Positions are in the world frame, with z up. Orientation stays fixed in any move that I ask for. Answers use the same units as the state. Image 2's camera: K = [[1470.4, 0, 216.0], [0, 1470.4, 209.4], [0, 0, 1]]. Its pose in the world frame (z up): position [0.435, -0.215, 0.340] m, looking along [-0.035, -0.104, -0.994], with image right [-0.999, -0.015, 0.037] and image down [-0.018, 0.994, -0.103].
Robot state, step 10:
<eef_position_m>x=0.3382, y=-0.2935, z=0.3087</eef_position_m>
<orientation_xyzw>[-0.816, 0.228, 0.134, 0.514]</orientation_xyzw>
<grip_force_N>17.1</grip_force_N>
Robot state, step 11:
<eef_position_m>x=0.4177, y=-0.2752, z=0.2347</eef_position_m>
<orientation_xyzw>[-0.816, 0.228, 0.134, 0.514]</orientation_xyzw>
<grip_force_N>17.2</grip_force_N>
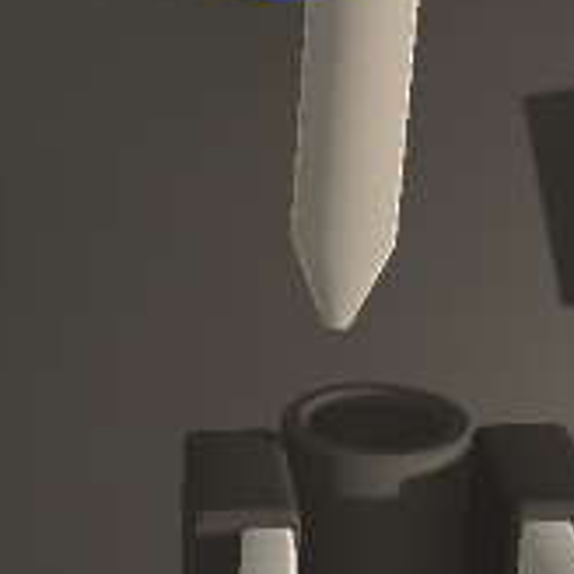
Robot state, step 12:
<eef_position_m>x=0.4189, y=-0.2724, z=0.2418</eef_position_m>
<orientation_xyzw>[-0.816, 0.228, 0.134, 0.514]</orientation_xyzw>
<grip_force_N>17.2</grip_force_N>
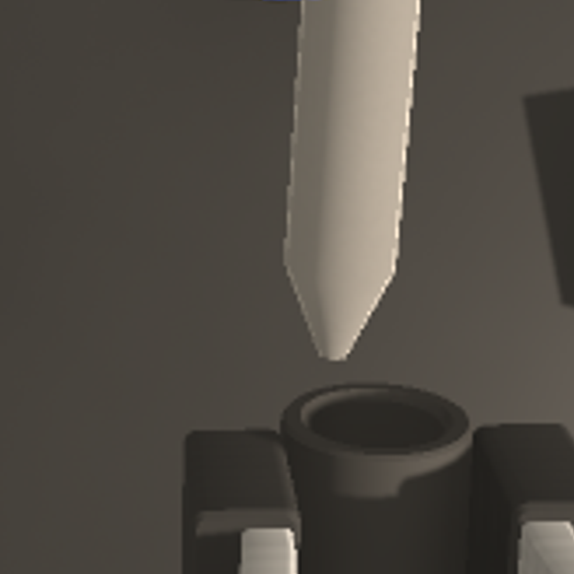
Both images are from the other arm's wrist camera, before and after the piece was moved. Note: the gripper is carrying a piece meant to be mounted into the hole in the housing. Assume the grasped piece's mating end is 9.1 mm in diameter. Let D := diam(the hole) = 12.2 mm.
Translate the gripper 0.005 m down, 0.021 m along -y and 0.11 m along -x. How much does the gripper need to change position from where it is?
x=-0.1100, y=-0.0210, z=-0.0050
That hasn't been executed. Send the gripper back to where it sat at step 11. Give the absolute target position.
x=0.4177, y=-0.2752, z=0.2347
